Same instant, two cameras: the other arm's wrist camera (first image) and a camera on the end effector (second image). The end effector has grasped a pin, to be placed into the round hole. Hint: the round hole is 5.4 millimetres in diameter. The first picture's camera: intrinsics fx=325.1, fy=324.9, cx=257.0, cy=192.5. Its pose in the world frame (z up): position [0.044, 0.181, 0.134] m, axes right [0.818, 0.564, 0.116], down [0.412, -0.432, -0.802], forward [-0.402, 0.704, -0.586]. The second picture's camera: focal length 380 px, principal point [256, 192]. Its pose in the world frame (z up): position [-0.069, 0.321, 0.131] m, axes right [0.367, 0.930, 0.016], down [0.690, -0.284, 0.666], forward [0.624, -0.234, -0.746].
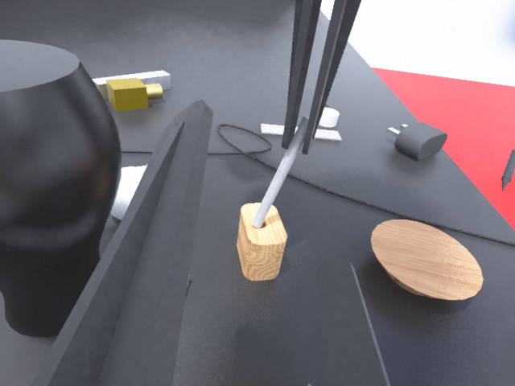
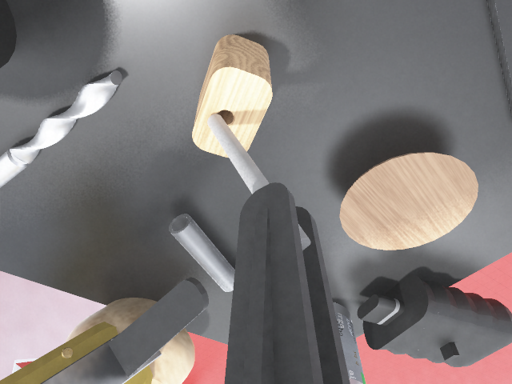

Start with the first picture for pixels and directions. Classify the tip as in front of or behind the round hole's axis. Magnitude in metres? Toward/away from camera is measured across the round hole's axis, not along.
0.0024 m in front

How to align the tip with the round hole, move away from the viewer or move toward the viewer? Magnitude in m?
0.0024 m away

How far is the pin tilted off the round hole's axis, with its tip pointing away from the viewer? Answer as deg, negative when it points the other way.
-16

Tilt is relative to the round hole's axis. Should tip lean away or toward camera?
away

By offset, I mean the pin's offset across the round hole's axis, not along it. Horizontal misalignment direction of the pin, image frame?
left

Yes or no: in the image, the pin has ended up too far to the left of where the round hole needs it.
Yes

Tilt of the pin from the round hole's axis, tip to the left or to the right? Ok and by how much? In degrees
16° left
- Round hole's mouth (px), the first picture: [260, 224]
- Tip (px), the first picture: [256, 224]
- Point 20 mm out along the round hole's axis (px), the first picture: [266, 191]
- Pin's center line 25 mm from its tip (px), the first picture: [277, 181]
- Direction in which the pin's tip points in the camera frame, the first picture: [-0.40, 0.85, 0.34]
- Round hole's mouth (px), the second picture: [225, 118]
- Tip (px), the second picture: [214, 121]
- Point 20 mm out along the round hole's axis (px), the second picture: [221, 155]
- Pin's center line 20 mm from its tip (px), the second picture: [237, 154]
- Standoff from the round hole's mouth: 0.0011 m
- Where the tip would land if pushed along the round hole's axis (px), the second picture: [215, 119]
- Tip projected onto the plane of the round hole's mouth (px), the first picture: [256, 226]
